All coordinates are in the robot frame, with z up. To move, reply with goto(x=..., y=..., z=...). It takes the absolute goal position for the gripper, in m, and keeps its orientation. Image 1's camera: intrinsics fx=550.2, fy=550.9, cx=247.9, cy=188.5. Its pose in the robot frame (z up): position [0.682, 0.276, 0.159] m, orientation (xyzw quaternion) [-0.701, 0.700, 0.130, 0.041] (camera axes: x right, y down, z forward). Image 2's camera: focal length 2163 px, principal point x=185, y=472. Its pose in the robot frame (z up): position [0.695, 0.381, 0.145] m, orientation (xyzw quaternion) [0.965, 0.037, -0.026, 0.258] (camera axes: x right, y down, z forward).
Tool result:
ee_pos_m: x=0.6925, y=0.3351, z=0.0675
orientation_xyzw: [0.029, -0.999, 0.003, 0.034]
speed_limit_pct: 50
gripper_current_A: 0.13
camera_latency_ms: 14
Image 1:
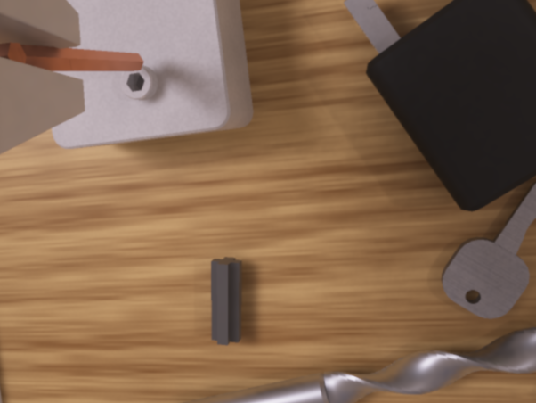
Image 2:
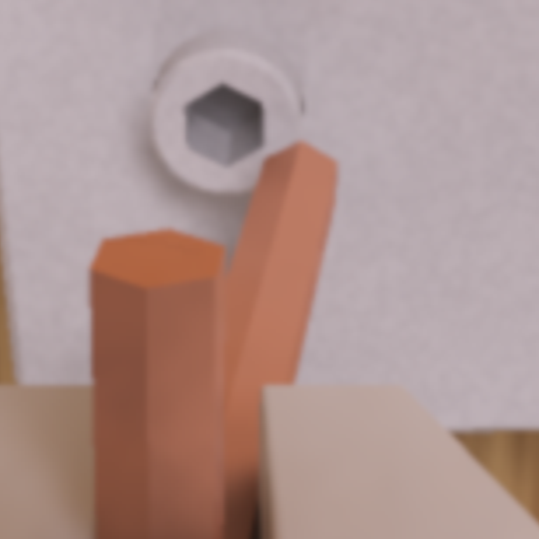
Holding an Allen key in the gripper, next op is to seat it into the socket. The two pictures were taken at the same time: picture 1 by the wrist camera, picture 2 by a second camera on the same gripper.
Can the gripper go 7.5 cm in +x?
goto(x=0.7675, y=0.3351, z=0.0675)

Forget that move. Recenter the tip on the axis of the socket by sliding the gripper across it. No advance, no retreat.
goto(x=0.6880, y=0.3367, z=0.0675)
